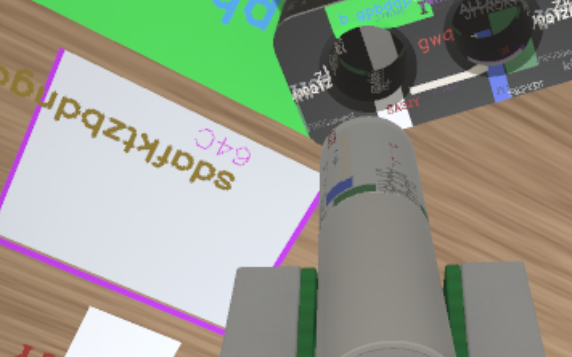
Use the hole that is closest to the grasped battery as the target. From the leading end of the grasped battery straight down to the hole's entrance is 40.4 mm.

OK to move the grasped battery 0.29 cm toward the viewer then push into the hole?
Not yet. Tilt the grasped battery's rear end 3° to the left, pivoting on its tip. Then make that move, and push it straight in.
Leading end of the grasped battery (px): [367, 158]
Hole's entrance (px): [368, 67]
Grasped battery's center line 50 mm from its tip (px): [382, 323]
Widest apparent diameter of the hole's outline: 81 px
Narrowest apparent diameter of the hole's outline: 76 px
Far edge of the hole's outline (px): [368, 104]
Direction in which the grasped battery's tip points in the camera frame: [-0.07, -0.49, 0.87]
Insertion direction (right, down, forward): [-0.03, -0.49, 0.87]
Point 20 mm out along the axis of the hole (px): [368, 102]
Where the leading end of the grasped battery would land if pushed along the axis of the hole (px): [368, 79]
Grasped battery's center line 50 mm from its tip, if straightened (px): [366, 325]
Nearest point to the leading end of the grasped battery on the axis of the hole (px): [367, 145]
